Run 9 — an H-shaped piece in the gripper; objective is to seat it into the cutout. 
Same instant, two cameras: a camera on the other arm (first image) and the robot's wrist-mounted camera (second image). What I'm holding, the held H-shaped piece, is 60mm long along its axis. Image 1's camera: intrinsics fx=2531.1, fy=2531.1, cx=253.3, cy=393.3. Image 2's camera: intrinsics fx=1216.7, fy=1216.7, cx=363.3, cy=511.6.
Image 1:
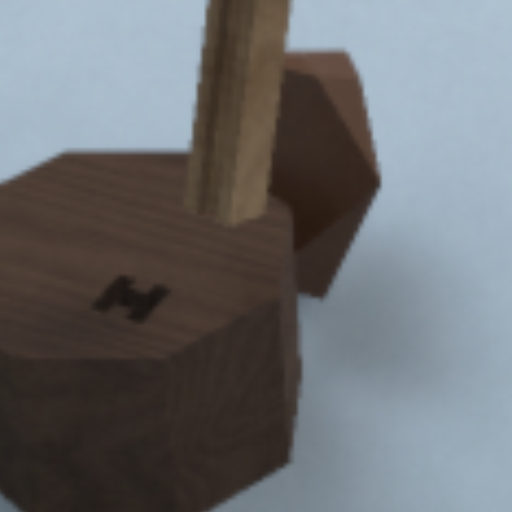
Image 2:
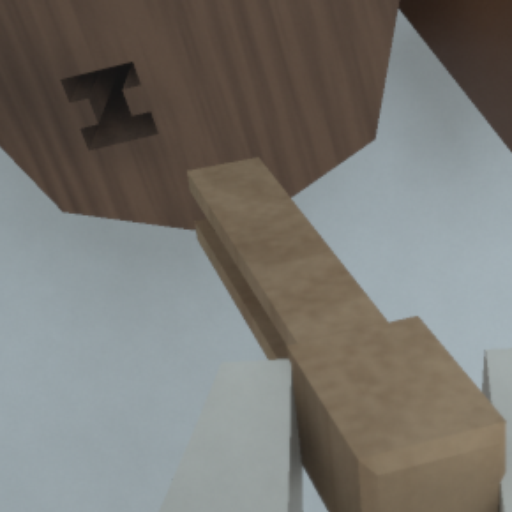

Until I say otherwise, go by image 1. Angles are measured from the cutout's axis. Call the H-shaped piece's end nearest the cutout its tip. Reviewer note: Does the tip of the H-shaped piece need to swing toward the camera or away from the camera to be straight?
The tip needs to swing 15° away from the camera.

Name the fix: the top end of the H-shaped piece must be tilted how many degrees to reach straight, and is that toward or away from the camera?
15 degrees toward the camera

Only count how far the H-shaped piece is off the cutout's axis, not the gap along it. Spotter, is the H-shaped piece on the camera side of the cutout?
No

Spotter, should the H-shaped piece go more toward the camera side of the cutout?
Yes

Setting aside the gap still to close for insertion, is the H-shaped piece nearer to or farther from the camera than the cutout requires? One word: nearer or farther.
farther

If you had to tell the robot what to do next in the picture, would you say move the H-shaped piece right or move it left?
I'd say move it left.

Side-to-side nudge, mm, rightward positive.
-14 mm

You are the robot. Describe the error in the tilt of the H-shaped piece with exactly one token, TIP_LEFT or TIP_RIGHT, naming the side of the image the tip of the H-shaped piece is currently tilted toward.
TIP_LEFT

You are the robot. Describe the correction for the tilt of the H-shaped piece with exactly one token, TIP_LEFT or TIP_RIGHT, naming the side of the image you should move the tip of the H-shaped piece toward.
TIP_RIGHT

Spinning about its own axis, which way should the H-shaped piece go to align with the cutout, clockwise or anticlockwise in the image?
It should go anticlockwise.

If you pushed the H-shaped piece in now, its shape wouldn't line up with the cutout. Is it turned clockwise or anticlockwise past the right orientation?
It's turned clockwise past it.

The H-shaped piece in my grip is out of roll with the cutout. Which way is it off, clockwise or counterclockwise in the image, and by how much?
Clockwise, by 10°.
